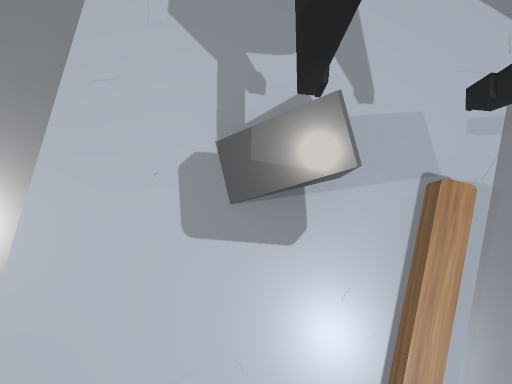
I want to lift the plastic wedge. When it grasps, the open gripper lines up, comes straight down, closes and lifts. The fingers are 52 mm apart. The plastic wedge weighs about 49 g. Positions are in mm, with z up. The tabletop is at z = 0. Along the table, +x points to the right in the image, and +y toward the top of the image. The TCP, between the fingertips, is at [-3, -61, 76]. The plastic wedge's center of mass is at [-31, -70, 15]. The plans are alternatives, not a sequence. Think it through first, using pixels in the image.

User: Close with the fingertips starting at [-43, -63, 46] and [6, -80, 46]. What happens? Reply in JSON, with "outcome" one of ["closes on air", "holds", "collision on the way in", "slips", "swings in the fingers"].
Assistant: Open fingertips: [276, 120] and [387, 158]
Their height above the table: 46 mm
Way in: clear.
Between the pads: nothing. They close 3 mm short of it.
Answer: {"outcome": "closes on air"}

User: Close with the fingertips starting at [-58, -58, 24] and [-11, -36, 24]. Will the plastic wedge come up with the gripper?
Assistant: Open fingertips: [244, 124] and [335, 81]
Their height above the table: 24 mm
Way in: clear.
The fingers overlap it by 2 mm from their tips.
They meet a corner or a slope.
That's too steep for friction to hold.
Answer: No
